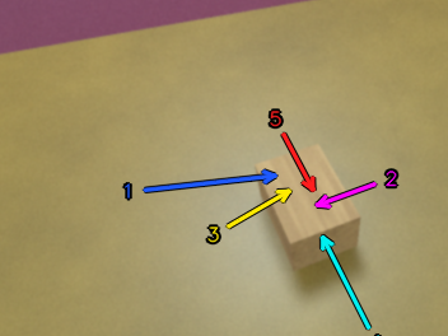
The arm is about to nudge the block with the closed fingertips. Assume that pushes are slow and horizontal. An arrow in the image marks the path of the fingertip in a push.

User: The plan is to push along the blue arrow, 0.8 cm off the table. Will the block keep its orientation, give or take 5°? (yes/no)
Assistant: no
